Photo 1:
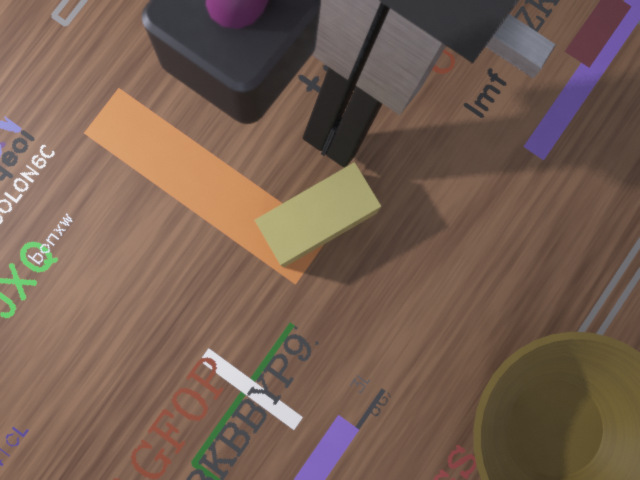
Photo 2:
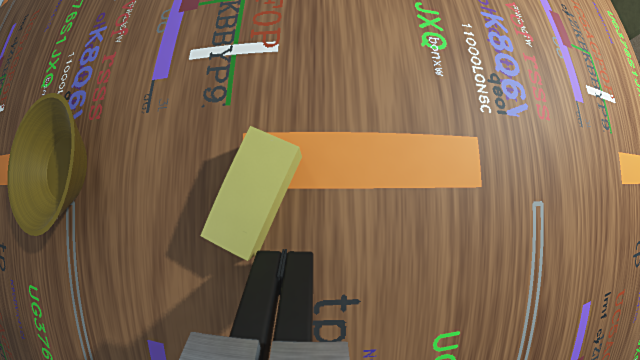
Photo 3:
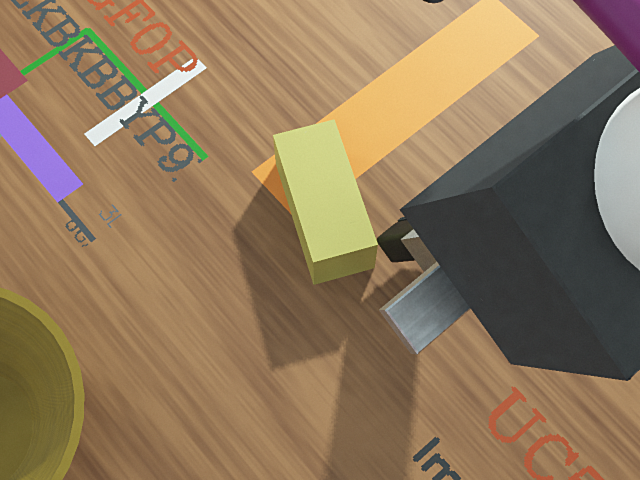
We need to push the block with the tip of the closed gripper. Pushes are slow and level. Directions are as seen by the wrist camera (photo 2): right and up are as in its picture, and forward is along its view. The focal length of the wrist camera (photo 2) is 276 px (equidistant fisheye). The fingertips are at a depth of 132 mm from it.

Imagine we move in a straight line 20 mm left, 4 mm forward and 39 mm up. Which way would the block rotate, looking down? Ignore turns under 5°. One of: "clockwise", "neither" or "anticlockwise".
clockwise
